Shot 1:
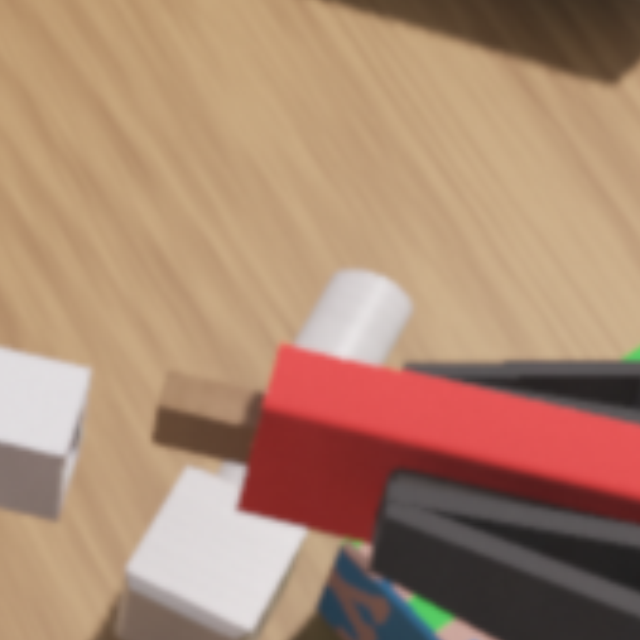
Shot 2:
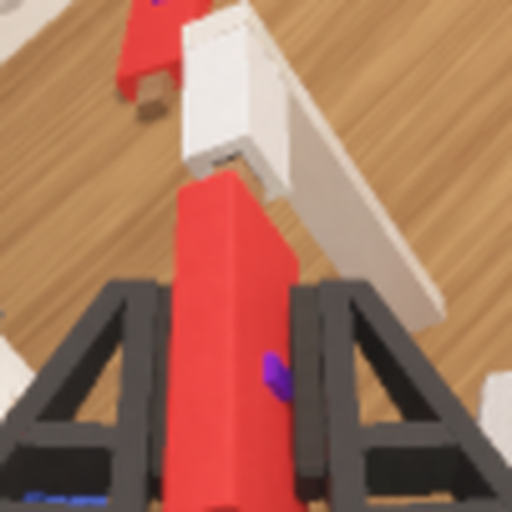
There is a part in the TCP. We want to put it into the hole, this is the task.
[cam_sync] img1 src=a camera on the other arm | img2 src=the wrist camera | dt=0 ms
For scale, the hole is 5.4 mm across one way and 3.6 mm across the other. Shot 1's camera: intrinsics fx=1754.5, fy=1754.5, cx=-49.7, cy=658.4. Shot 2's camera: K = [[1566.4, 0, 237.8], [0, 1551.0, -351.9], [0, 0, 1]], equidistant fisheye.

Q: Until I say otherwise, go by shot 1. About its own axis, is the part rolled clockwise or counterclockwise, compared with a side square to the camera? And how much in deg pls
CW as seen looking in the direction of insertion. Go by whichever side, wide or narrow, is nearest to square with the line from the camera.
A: 34.2 degrees clockwise

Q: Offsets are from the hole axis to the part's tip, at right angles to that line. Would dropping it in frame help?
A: Yes

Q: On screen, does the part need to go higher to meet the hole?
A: No

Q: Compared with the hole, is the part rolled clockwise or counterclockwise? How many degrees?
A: 0.0 degrees

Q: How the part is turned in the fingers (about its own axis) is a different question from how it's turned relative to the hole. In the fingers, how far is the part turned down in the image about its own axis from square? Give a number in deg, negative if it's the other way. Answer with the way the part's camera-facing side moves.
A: +27.3

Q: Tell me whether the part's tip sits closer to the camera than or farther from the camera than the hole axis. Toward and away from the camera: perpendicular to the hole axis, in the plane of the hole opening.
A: closer

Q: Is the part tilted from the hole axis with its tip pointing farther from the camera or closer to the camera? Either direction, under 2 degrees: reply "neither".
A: neither

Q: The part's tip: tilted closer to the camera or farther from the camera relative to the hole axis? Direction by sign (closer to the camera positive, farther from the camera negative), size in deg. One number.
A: -0.3
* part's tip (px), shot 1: (158, 406)
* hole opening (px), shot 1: (73, 447)
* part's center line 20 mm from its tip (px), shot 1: (450, 477)
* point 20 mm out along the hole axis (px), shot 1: (356, 515)
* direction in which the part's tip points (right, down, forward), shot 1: [-0.96, -0.25, 0.12]
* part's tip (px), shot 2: (239, 177)
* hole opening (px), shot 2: (236, 176)
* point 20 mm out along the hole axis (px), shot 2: (238, 326)
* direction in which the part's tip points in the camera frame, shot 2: [0.00, -0.39, 0.92]
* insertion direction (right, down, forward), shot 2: [-0.01, -0.38, 0.92]
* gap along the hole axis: 0.005 m
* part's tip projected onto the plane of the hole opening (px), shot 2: (239, 141)
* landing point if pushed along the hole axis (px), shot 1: (85, 389)

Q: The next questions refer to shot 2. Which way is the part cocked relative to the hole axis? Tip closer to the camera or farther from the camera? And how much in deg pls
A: 0.2 degrees closer
